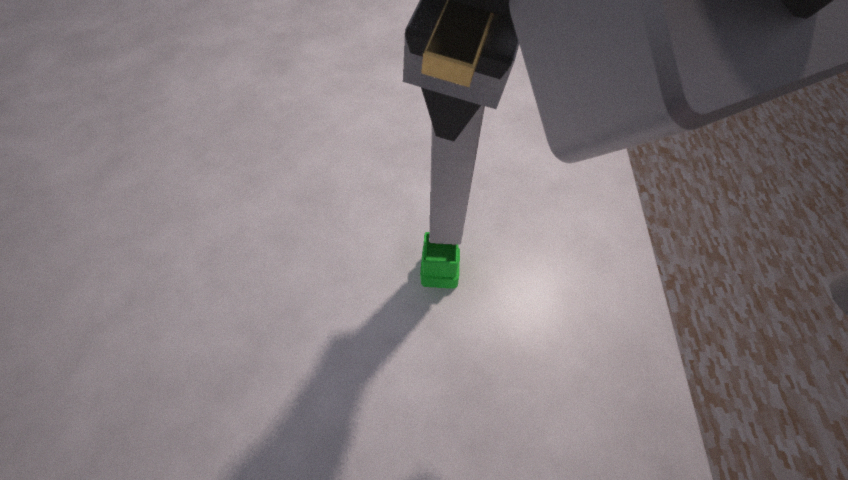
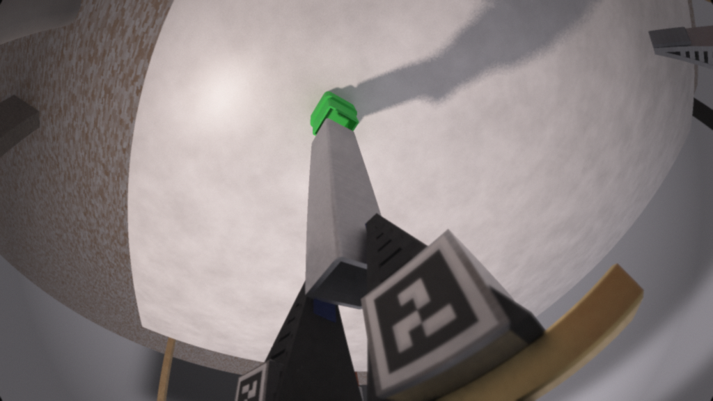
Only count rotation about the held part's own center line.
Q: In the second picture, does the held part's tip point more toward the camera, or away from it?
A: Away
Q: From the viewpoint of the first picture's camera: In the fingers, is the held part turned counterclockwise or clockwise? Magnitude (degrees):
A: Counterclockwise, 13°
